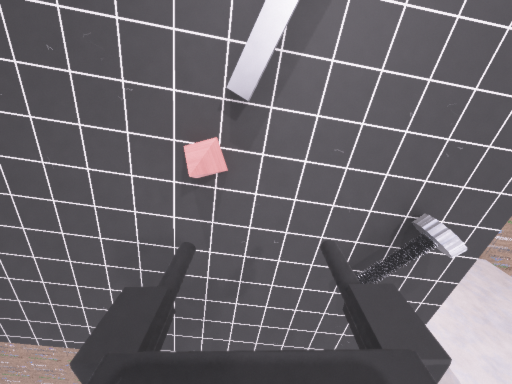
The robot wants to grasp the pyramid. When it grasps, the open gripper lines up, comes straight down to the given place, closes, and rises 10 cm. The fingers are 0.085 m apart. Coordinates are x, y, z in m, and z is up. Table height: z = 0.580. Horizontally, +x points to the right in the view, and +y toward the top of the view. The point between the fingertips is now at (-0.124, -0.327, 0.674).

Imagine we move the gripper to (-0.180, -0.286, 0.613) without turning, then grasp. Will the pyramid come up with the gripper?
Yes.

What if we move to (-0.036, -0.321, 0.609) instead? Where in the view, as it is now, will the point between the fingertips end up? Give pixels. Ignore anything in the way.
(347, 199)

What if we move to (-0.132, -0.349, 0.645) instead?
(248, 246)
